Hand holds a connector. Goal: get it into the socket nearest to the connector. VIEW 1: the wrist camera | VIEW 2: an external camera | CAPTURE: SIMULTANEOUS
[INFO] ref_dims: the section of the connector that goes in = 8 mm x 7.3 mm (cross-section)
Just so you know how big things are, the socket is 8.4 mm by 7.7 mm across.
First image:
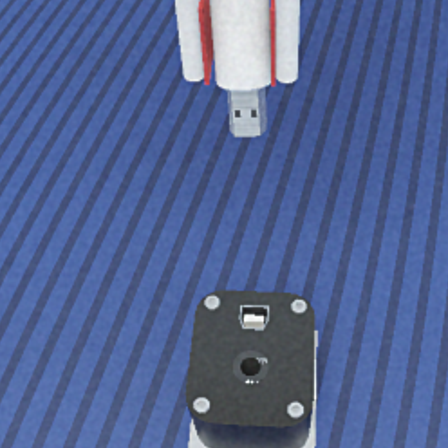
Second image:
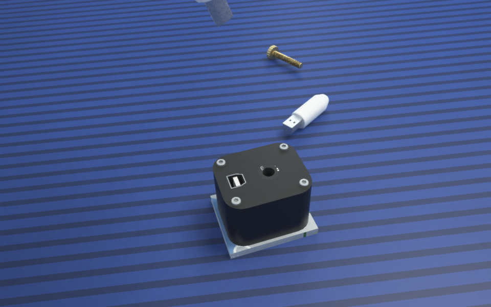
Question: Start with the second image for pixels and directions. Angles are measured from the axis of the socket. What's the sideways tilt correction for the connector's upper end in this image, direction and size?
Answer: Right, 18°

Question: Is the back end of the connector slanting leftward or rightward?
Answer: It slants leftward.

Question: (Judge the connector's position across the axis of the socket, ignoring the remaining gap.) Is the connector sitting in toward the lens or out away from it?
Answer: out

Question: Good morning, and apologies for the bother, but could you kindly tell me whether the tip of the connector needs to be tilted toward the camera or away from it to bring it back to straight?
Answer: Toward
